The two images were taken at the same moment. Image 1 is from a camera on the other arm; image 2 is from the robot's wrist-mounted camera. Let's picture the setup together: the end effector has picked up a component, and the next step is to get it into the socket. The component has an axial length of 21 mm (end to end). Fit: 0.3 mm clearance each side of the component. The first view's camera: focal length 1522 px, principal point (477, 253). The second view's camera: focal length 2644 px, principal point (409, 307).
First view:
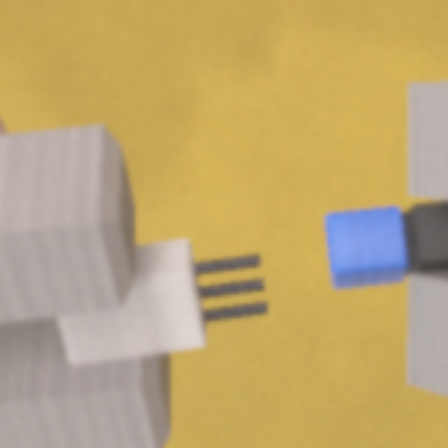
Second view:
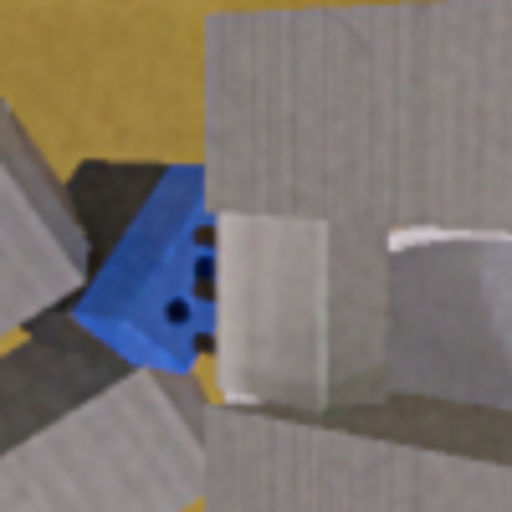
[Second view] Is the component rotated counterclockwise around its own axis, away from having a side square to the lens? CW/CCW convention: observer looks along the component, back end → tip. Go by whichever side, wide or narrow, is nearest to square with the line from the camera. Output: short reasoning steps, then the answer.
Across its tip, its midline runs from (200, 352) to (200, 226)
Square to the camera, that would run from (191, 352) to (210, 226)
So it's rolled about 9° counterclockwise
=> yes
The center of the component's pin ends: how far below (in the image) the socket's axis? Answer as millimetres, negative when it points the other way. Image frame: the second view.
1.4
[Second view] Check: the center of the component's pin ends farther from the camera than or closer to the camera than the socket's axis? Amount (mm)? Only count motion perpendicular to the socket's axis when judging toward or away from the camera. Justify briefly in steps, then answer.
The second view: tip at (200, 289), socket at (208, 269)
The first view: tip at (264, 284), socket at (328, 253)
Let g be the gap along the axis, d the offset away from the second view's camera, and s the offset downward in the second view
s ≈ 1.4 mm
In the second view it looks -0.3 mm out along the axis: 0.48 g + 0.88 d - 0.01 s = -0.3
In the first view it looks 7.0 mm out along the axis: 1.0 g = 7.0
Solving: g = 7.0 mm, d = -4.1 mm
=> 4.1 mm closer
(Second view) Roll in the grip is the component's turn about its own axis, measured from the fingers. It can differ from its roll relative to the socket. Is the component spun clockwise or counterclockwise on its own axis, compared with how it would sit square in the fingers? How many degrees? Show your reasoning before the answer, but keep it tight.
Across its tip, its midline runs from (200, 352) to (200, 226)
Square in the fingers, that would run from (200, 352) to (200, 226)
So it's rolled about 0°
=> 0°
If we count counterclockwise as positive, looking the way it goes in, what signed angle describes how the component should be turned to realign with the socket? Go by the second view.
-37°
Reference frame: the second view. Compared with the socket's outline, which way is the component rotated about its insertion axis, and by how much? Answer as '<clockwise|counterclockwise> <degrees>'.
counterclockwise 37
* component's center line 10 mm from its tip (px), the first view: (166, 297)
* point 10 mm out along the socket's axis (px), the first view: (234, 263)
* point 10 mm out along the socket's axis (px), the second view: (281, 278)
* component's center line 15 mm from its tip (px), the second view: (309, 305)
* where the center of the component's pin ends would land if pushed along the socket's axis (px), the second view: (151, 283)
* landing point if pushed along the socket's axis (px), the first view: (331, 276)
